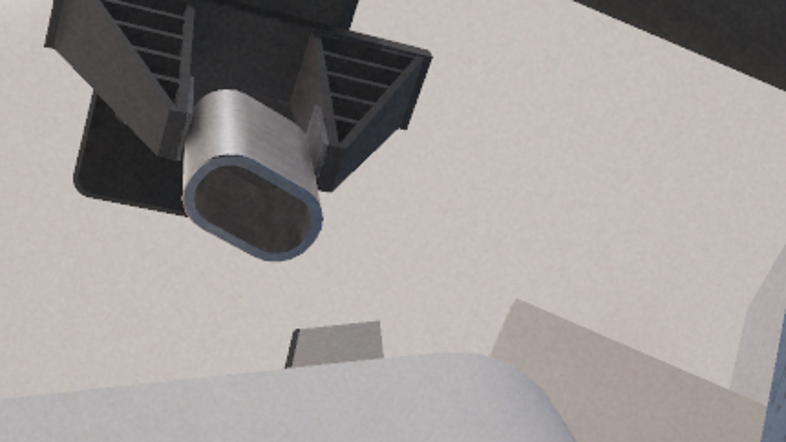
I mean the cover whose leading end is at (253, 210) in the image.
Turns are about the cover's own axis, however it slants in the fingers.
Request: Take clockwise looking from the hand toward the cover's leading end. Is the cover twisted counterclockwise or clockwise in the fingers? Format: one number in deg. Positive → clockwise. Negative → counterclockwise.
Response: -19
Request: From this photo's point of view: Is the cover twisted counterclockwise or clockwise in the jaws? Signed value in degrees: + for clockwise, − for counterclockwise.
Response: 19
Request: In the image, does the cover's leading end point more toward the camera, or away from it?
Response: toward
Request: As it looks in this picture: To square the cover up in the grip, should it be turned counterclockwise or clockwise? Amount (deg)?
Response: counterclockwise, 19 deg
